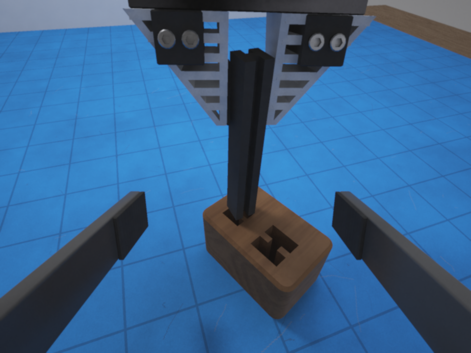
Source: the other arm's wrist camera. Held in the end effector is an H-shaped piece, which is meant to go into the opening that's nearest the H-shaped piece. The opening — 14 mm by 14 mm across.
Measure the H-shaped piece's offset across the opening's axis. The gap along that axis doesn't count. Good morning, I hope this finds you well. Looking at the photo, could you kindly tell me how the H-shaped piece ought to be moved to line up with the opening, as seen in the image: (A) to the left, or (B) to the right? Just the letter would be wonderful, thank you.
A

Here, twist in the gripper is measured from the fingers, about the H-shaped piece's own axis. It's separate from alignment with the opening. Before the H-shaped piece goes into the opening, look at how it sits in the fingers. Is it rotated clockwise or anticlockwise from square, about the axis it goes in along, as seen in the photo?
It's rotated anticlockwise from square.

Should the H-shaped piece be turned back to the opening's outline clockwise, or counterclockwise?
counterclockwise

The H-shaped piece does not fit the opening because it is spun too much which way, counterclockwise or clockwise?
clockwise
